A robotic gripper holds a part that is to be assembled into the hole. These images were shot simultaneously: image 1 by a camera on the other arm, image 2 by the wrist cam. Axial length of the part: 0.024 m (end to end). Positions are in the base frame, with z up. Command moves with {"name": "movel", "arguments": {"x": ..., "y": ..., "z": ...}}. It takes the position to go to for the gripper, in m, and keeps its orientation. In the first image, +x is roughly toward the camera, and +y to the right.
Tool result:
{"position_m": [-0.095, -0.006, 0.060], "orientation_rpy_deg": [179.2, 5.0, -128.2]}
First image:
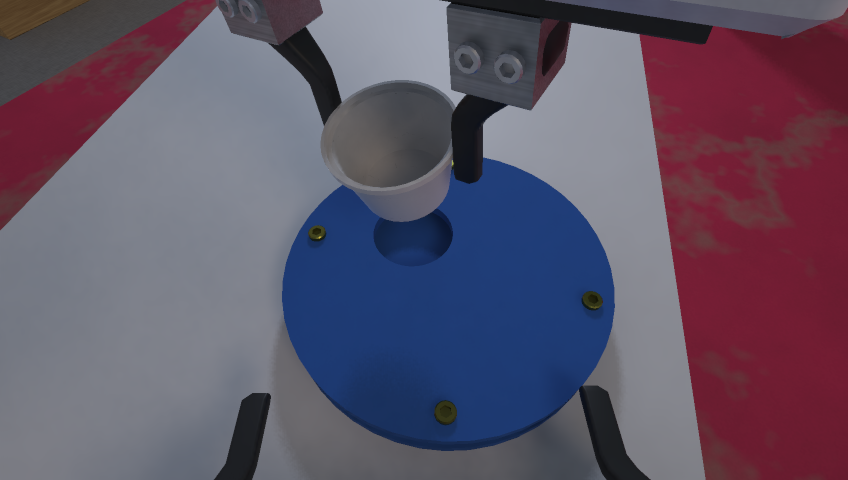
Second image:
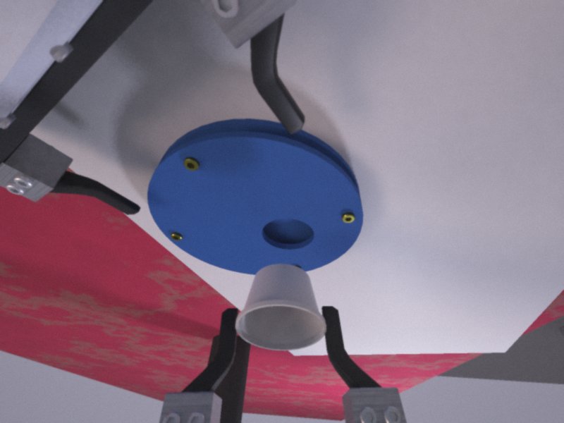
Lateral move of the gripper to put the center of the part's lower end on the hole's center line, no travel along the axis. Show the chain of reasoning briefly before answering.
Now at [-0.095, -0.006, 0.060]
Move by [-0.004, 0.002, 0.000]
x: -0.095 - 0.004 = -0.099
y: -0.006 + 0.002 = -0.004
z: 0.060 + 0.000 = 0.060
Final answer: {"name": "movel", "arguments": {"x": -0.099, "y": -0.004, "z": 0.060}}
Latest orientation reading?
[179.2, 5.0, -128.2]
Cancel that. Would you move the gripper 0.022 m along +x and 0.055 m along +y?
{"name": "movel", "arguments": {"x": -0.073, "y": 0.049, "z": 0.060}}
